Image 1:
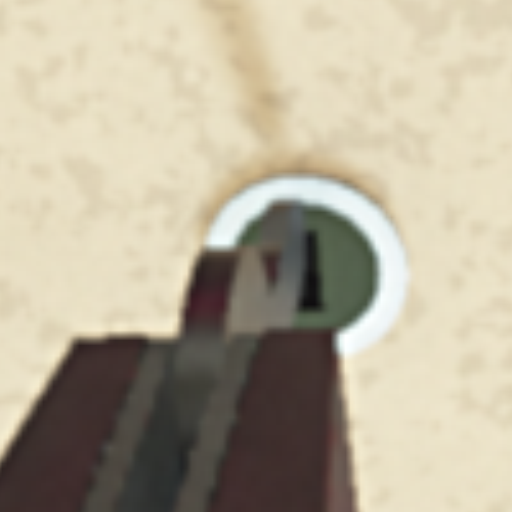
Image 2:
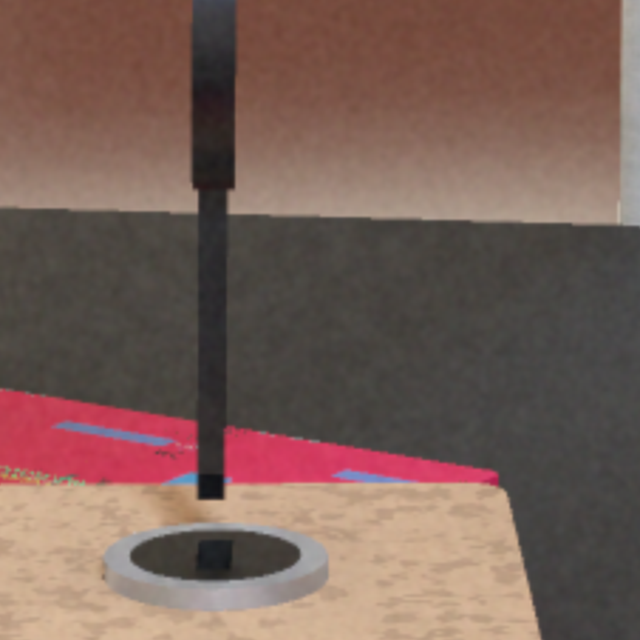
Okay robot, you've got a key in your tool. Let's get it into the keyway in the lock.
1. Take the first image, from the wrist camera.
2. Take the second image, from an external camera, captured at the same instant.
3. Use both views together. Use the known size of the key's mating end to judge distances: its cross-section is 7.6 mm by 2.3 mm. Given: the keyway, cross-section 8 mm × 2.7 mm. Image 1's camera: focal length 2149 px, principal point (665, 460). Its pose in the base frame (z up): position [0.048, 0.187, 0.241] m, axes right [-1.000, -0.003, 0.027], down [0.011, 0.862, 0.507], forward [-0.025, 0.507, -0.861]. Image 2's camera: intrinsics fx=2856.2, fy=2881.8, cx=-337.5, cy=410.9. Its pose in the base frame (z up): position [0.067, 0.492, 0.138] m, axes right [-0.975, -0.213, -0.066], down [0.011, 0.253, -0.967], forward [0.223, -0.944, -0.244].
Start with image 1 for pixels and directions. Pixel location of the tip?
(289, 210)

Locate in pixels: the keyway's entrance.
(305, 271)

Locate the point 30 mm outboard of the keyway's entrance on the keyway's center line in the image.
(259, 441)

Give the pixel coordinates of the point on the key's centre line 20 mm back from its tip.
(264, 316)

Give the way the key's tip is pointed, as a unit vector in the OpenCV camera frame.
[-0.05, -0.51, 0.86]

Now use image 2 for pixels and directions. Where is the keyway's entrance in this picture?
(214, 554)

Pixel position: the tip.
(211, 496)

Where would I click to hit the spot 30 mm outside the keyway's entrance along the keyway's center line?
(207, 182)

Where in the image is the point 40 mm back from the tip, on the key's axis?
(214, 5)

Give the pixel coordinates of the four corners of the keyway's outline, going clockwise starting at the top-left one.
(199, 539), (233, 539), (230, 570), (195, 570)

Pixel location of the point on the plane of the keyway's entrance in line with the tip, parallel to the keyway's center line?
(211, 529)

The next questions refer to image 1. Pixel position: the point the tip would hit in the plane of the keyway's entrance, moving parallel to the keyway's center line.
(293, 197)

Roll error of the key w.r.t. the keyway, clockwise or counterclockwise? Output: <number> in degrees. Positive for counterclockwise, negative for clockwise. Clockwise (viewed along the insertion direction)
1

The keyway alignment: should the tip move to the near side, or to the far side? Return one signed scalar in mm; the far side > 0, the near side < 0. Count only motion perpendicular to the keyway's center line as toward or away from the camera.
6.5

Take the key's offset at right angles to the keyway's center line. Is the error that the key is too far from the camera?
No

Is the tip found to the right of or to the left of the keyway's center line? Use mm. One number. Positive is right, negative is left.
-2.7

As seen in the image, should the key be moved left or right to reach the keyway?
Right

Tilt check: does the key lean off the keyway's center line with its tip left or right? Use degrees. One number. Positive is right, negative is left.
-1

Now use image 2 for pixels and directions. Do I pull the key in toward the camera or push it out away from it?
Pull it in toward the camera, 7.0 mm.

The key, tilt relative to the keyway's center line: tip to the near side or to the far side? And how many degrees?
0 degrees

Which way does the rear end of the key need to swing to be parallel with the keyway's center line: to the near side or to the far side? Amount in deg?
0 degrees
